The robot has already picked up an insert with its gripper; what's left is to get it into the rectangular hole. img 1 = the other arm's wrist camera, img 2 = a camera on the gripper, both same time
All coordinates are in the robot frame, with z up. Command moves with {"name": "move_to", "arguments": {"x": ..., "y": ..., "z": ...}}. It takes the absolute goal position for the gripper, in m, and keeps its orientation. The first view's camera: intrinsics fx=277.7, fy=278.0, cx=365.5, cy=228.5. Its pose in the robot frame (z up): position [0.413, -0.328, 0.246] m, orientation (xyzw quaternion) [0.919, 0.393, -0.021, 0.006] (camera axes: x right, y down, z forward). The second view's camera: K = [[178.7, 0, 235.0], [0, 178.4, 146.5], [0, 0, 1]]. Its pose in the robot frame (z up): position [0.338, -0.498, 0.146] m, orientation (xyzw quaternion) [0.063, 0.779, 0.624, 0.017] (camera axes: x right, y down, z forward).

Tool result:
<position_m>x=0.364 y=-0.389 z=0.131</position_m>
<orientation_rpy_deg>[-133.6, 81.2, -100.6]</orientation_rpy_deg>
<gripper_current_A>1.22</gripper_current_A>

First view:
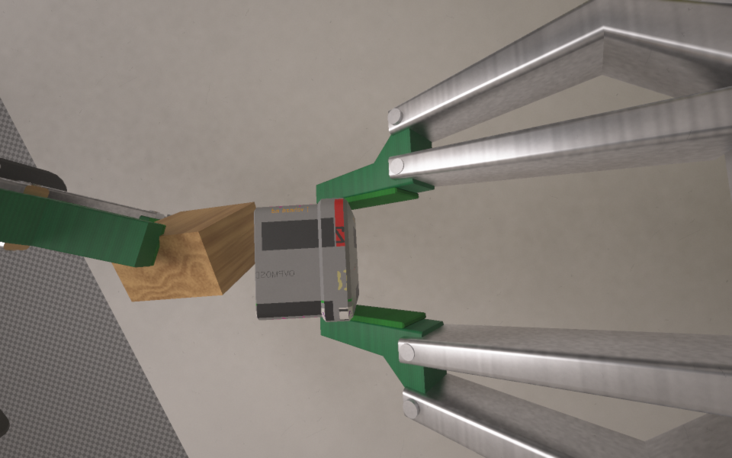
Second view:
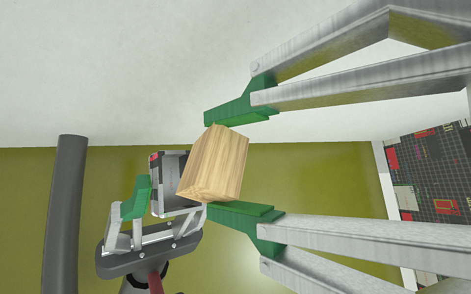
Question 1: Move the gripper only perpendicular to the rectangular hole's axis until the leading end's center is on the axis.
{"name": "move_to", "arguments": {"x": 0.370, "y": -0.394, "z": 0.136}}
